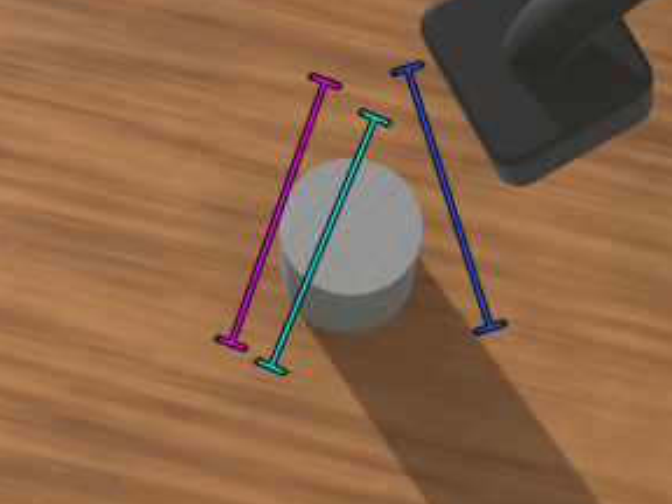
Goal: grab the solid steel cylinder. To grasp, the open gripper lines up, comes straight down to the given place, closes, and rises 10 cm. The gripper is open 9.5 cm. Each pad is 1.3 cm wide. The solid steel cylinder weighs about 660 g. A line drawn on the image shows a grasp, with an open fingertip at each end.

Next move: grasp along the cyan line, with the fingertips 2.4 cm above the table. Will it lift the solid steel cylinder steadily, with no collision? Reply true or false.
true
